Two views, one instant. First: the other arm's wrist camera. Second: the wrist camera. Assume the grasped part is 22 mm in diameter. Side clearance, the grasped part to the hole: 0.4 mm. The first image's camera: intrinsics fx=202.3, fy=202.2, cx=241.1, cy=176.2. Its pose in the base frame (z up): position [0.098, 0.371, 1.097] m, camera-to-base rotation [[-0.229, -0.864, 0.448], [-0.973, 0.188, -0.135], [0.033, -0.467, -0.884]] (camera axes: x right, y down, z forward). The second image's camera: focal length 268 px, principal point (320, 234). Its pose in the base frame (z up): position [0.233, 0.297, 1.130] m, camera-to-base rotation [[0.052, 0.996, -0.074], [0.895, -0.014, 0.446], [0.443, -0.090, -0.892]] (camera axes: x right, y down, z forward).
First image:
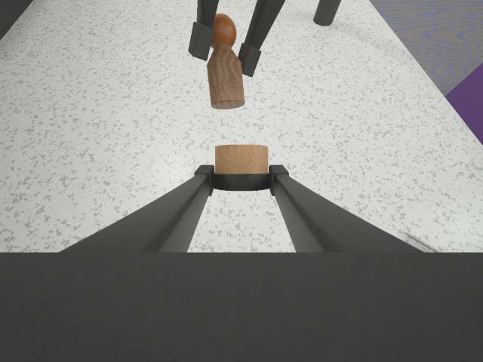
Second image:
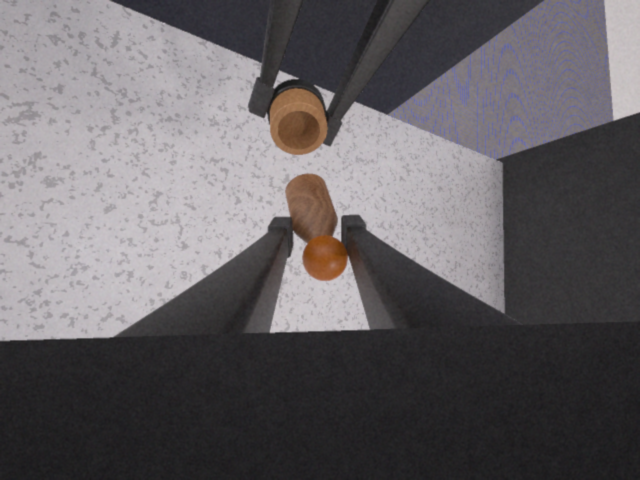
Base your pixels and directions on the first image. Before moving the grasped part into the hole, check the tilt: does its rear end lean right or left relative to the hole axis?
left
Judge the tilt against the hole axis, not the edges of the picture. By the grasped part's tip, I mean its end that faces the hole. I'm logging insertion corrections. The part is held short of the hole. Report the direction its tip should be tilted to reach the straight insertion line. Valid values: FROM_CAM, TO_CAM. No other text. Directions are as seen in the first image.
TO_CAM
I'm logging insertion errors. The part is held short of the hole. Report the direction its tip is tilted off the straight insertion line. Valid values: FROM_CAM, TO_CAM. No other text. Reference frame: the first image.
FROM_CAM
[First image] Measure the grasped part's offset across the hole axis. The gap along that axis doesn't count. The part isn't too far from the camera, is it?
Yes, it is.
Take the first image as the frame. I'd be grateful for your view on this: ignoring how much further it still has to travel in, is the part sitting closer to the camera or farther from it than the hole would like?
farther
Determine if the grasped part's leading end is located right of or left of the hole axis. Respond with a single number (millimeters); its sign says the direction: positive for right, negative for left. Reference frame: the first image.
-8
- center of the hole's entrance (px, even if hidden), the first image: (241, 146)
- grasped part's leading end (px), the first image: (228, 105)
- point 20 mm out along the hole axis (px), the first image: (241, 112)
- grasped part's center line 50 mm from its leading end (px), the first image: (219, 22)
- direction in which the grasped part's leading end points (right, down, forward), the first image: [0.10, 0.99, 0.11]
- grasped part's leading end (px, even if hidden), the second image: (305, 189)
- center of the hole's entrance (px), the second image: (299, 131)
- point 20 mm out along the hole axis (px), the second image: (301, 153)
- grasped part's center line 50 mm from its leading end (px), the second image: (328, 270)
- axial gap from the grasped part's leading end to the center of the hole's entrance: 28 mm
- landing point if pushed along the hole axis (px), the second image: (301, 157)
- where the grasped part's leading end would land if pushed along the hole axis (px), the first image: (228, 148)
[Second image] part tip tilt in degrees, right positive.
-6
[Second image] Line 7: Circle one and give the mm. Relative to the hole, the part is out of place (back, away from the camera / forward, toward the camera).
Back, away from the camera, 17 mm
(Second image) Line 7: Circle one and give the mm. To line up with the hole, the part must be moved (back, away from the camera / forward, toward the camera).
Forward, toward the camera, 17 mm
